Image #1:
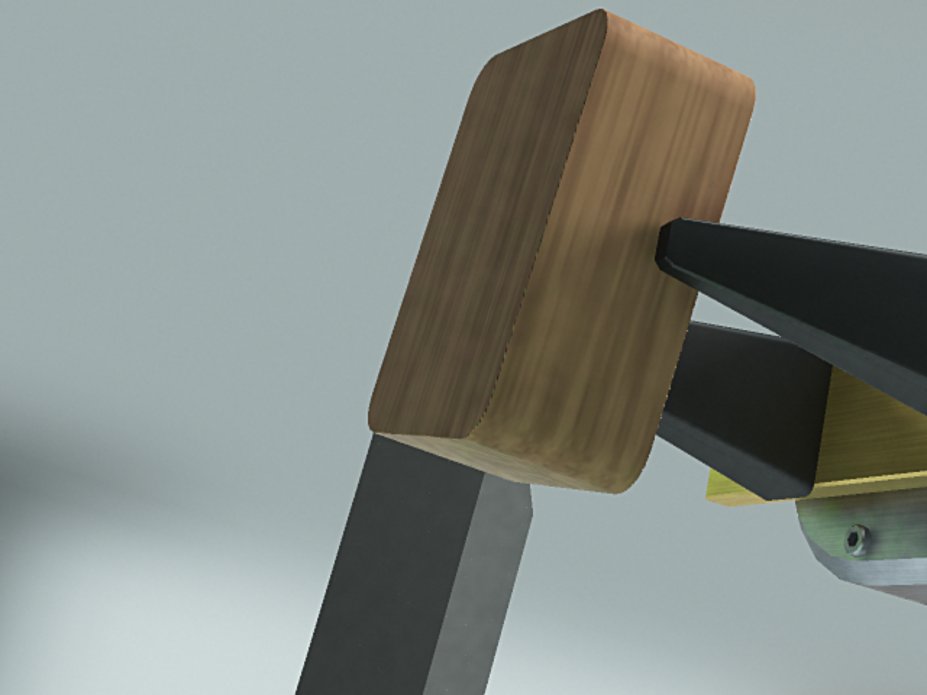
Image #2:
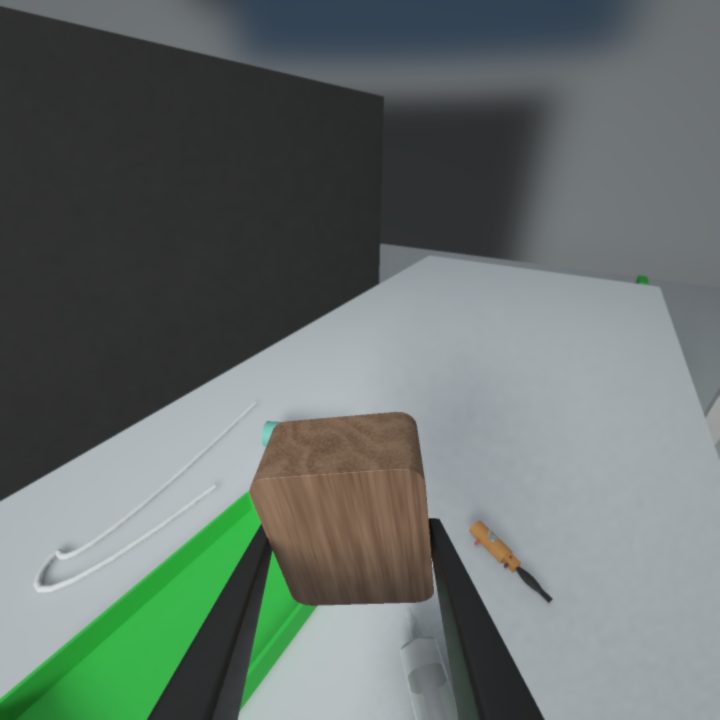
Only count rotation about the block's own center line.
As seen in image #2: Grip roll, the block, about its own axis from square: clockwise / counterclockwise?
Counterclockwise

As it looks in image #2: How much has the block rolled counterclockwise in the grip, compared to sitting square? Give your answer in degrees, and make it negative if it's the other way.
8

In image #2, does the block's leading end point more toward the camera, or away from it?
Away
